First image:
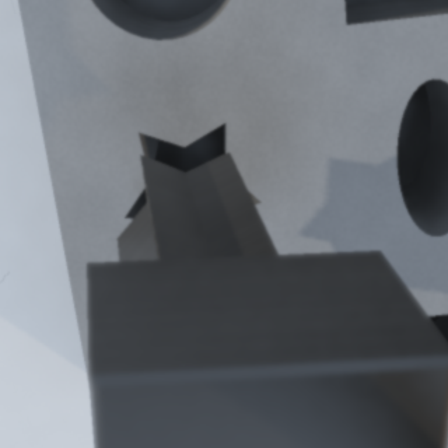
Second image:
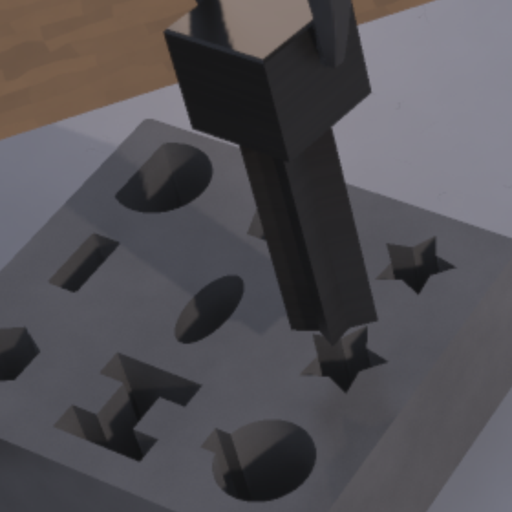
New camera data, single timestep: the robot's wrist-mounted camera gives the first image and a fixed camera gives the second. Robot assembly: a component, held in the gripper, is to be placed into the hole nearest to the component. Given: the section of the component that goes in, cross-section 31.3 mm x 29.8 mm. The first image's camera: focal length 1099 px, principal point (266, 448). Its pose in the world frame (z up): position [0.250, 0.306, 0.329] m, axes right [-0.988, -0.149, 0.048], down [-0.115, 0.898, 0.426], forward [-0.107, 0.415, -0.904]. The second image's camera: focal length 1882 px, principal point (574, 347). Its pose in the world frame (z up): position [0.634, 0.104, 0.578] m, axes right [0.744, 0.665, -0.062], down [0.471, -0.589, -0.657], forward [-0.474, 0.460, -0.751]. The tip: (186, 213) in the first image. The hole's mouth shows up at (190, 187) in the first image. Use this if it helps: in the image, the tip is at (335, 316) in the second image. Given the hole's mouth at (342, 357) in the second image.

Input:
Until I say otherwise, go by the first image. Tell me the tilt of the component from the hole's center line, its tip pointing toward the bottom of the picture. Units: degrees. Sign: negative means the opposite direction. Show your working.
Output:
Tip at (186, 213)
50 mm back along its center line: (210, 294)
If it were straight, that would be at (182, 278)
The difference has a component of 17.8 px toward the bottom of the picture
At about 5.34 px/mm, that's 17.8 / 5.34 = 3.3 mm
Its tail end leans asin(3.3 / 50) = 4° that way, so its tip points toward the top of the picture
Answer: -4
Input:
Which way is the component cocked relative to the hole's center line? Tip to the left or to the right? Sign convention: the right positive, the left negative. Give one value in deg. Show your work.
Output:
Tip at (186, 213)
50 mm back along its center line: (210, 294)
If it were straight, that would be at (182, 278)
The difference has a component of 27.3 px to the right
At about 5.53 px/mm, that's 27.3 / 5.53 = 4.9 mm
Its tail end leans asin(4.9 / 50) = 6° that way, so its tip points to the left
Answer: -6
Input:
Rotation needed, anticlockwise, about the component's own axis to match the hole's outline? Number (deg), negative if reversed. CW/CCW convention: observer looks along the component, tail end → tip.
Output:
6
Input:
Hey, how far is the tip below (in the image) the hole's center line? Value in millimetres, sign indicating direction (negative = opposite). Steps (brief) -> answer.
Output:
Tip at (186, 213), hole at (190, 187)
Gap along the axis ≈ 22.1 mm
Pushed straight in, it lands at (188, 192)
Its miss has a component of 4.1 px toward the bottom of the picture
Scale that way ≈ 4.2 px/mm
Offset = 4.1 / 4.2 = 1.0 mm
Answer: 1.0
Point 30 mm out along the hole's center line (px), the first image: (188, 217)
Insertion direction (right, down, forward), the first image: [-0.05, -0.43, 0.90]
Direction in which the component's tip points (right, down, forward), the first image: [-0.15, -0.48, 0.86]
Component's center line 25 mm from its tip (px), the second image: (321, 262)
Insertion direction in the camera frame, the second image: [0.06, 0.66, 0.75]
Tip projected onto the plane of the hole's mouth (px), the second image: (345, 356)
